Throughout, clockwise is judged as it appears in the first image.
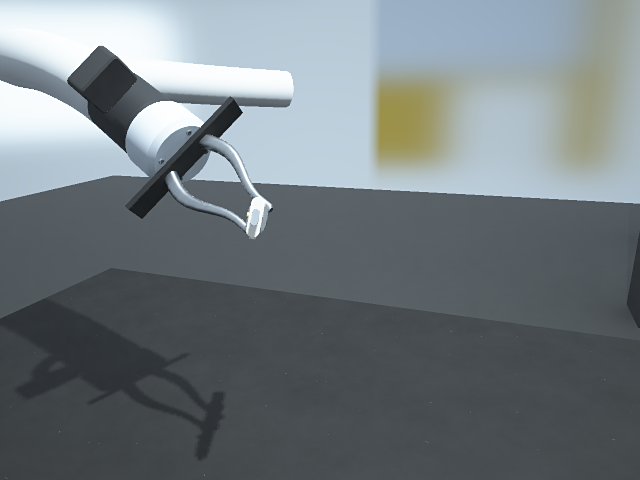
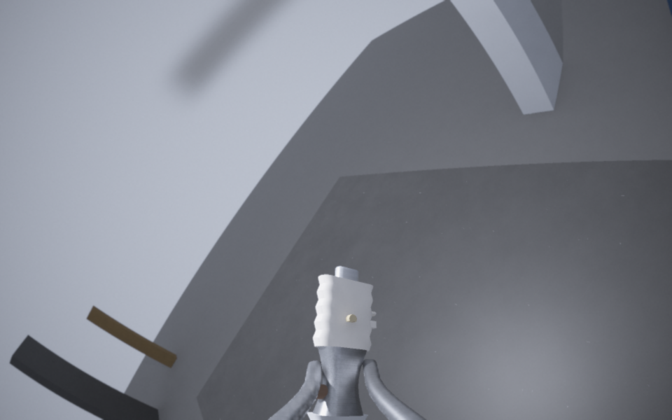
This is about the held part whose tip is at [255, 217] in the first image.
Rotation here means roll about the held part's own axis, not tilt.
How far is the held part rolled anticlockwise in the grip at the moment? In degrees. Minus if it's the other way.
31

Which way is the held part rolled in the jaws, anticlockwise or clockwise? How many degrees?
31° anticlockwise
